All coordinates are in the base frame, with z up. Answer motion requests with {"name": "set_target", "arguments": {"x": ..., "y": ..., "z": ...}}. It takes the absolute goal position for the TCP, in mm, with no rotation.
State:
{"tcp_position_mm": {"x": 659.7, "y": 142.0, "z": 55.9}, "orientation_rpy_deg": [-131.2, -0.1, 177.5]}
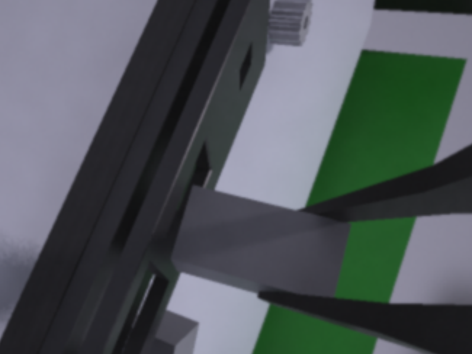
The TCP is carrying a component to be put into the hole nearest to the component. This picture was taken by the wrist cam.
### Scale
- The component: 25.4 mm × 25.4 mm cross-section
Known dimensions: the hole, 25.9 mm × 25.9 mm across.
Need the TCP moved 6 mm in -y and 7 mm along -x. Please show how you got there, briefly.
Now at {"x": 659.7, "y": 142.0, "z": 55.9}
Move by {"x": -7.0, "y": -6.0, "z": 0.0}
x: 659.7 - 7.0 = 652.7
y: 142.0 - 6.0 = 136.0
z: 55.9 + 0.0 = 55.9
Answer: {"name": "set_target", "arguments": {"x": 652.7, "y": 136.0, "z": 55.9}}
